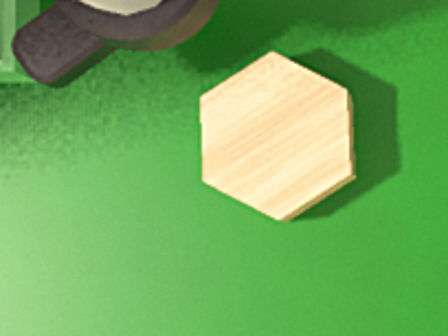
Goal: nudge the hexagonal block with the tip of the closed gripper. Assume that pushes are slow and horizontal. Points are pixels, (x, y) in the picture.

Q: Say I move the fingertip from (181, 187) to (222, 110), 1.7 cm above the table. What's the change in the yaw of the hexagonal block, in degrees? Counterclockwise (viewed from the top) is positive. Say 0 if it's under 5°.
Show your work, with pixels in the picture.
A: In the picture, it goes mostly up.
The center of mass is at (279, 138).
The push's line passes left of the center of mass.
Pushing up, left of the center of mass, turns it clockwise.
Answer: -20
